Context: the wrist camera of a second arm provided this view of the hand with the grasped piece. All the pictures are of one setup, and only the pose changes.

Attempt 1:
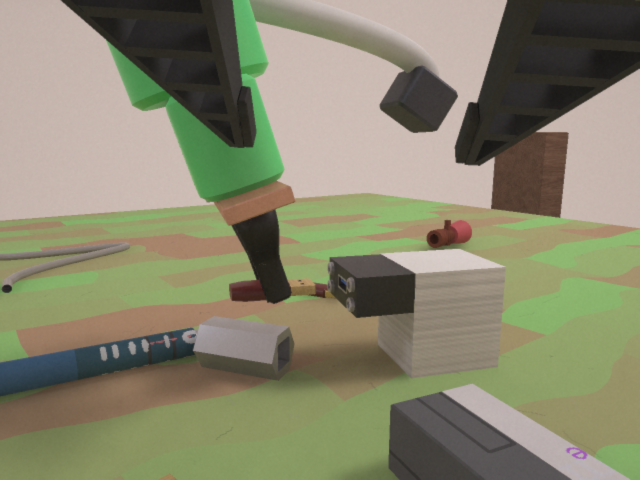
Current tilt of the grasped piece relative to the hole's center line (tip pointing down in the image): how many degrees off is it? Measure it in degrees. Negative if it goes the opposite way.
0

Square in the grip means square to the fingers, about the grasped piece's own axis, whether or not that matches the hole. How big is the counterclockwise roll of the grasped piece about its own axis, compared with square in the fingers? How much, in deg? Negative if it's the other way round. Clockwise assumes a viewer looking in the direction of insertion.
0

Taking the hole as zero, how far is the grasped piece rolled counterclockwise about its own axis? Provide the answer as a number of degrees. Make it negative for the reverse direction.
0
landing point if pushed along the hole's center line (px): [342, 283]

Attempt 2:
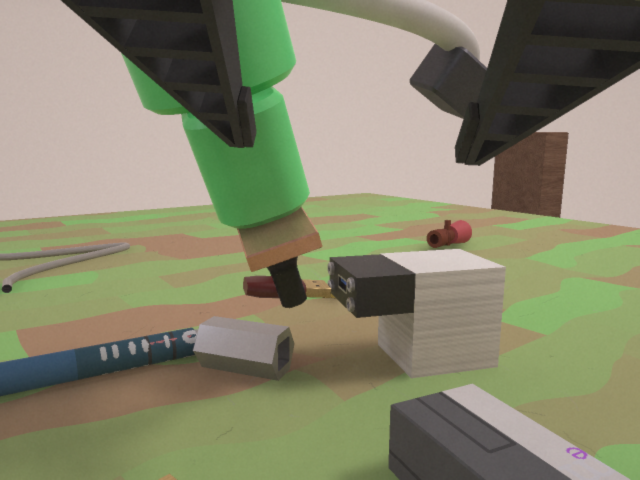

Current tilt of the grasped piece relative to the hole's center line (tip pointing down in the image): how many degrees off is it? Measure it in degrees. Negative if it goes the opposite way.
6

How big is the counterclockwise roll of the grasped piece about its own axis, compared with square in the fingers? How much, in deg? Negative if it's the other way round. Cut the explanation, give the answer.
10

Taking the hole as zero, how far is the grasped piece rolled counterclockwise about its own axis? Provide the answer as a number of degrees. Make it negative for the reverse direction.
-4
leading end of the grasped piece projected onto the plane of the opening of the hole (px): [345, 287]

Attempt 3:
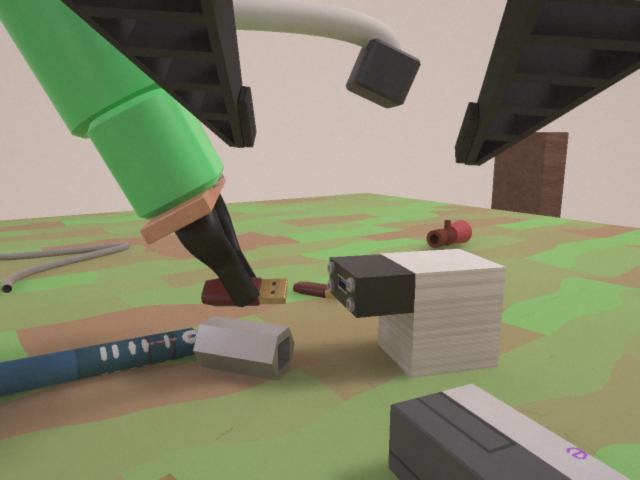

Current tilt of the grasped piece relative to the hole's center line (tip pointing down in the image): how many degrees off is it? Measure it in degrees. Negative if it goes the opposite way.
4

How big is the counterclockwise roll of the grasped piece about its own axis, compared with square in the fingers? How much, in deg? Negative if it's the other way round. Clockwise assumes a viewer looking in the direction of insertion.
-31

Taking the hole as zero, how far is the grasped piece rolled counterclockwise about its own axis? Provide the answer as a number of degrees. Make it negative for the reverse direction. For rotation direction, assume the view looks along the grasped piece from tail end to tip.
-31
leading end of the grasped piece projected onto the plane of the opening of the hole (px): [344, 286]

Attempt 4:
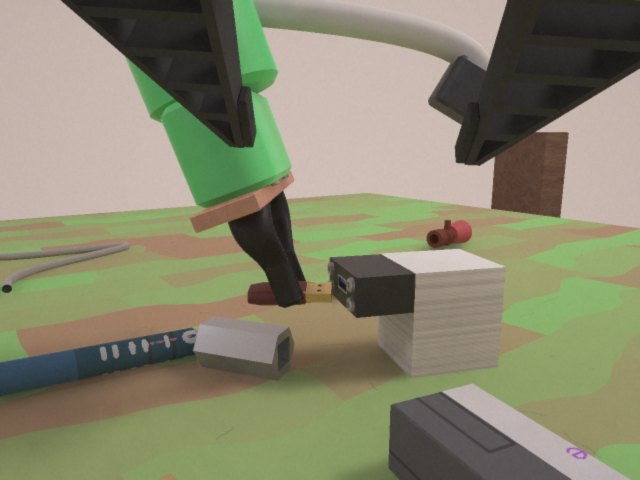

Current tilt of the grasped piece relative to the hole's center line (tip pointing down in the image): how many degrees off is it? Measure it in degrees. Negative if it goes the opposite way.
3

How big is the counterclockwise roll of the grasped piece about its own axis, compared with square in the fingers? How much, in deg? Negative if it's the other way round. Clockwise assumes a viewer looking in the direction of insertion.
-10

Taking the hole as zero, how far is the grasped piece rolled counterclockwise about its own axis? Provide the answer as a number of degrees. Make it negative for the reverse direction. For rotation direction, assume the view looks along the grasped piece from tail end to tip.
-10
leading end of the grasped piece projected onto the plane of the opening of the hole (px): [347, 290]

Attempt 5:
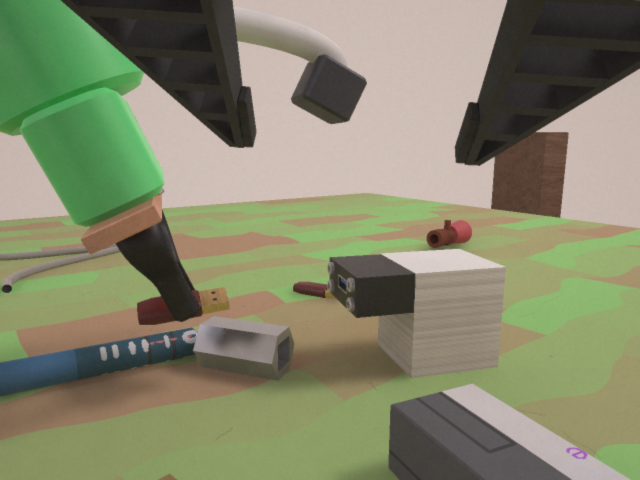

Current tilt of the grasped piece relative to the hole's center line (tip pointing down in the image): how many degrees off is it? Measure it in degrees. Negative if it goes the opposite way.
-6

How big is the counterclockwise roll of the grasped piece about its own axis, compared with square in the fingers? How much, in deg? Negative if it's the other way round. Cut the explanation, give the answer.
-17

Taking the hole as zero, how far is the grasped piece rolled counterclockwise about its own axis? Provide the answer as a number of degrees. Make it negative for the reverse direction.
-17
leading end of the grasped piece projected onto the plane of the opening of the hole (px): [342, 288]

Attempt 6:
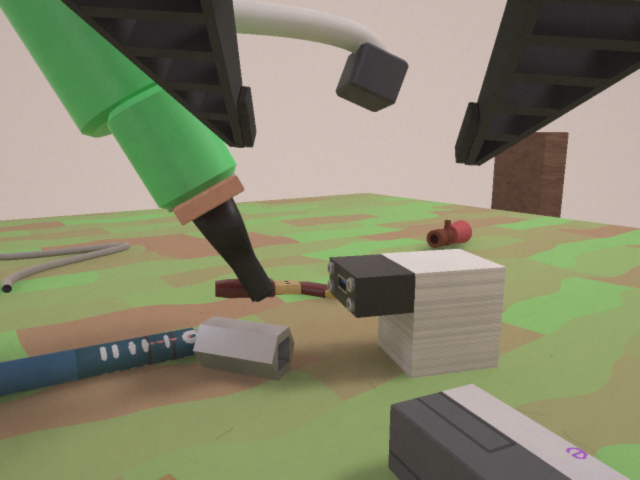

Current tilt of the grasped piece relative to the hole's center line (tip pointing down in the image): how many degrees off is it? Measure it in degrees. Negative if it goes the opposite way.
3

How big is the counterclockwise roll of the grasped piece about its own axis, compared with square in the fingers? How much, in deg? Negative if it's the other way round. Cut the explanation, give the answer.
0

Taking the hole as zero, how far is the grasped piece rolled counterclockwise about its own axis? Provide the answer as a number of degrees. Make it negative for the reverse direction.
5
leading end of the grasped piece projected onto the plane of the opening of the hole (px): [342, 283]

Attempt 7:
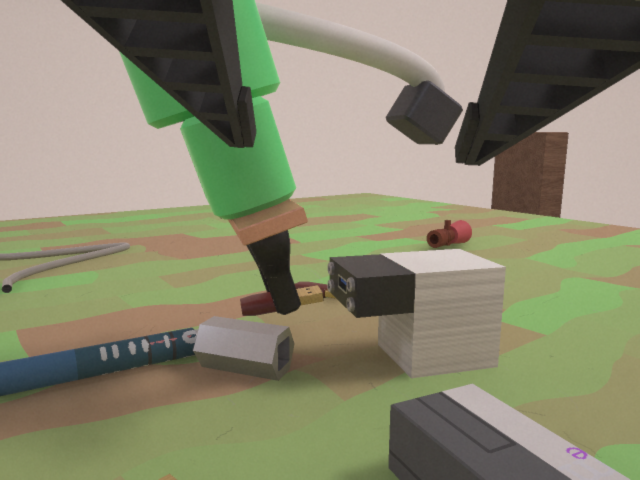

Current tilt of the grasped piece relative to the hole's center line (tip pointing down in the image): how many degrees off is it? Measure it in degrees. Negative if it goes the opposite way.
-6

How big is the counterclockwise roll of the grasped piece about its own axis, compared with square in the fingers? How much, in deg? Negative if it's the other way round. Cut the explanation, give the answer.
0

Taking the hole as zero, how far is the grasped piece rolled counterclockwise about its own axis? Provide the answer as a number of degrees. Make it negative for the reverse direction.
-1
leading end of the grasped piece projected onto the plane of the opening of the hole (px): [340, 291]

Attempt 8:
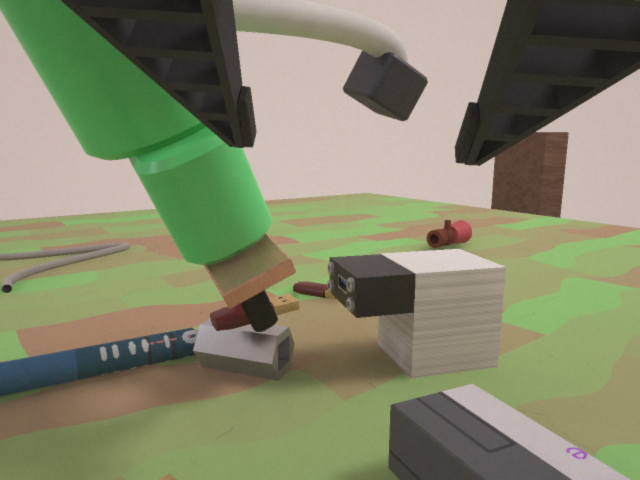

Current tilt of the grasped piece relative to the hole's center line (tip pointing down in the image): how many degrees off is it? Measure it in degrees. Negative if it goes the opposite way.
-9

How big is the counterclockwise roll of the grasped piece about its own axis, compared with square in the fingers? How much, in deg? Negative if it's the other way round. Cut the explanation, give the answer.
12

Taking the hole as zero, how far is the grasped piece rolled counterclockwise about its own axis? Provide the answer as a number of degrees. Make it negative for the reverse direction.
0
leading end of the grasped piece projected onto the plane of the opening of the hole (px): [343, 297]
